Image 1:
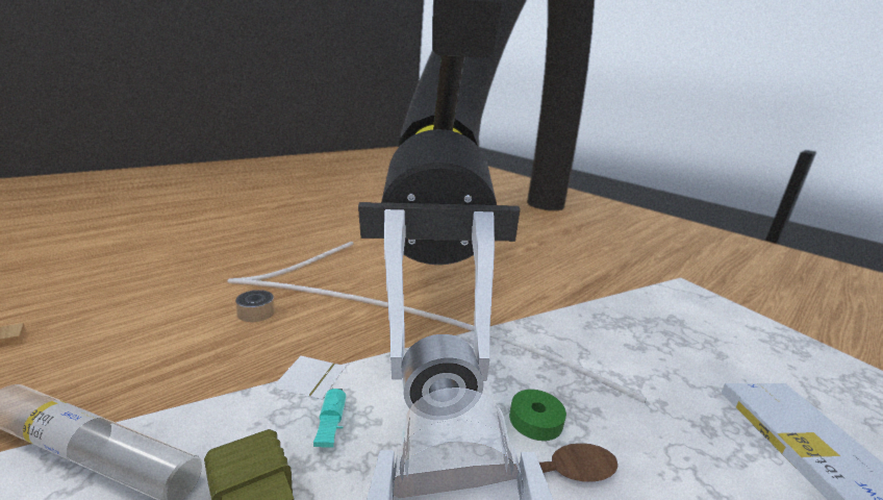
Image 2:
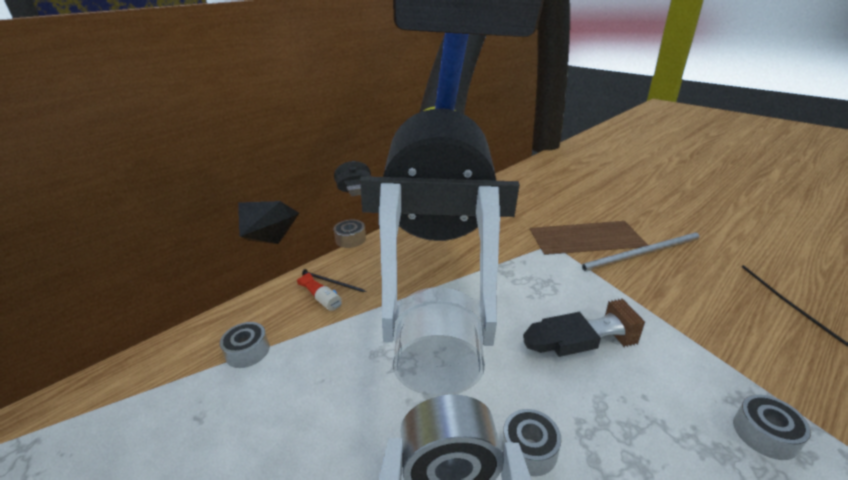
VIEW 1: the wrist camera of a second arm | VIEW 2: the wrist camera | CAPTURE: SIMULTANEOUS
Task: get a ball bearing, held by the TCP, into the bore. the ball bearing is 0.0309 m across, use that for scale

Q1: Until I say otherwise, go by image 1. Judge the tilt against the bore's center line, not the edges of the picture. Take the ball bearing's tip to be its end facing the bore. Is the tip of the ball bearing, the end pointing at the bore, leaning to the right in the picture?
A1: Yes
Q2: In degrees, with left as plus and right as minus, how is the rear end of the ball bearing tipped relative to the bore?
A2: +6.9°
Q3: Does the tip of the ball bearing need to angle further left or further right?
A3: Further left
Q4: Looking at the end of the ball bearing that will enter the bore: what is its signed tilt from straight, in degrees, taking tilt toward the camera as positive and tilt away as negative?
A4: -4.5°
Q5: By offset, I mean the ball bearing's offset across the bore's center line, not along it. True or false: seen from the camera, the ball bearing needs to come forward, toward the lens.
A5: True
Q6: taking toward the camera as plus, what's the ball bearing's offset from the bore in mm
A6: -2.0 mm
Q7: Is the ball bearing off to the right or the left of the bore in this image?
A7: The left
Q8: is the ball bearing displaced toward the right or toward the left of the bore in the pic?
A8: toward the left
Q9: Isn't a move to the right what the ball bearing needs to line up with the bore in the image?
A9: Yes
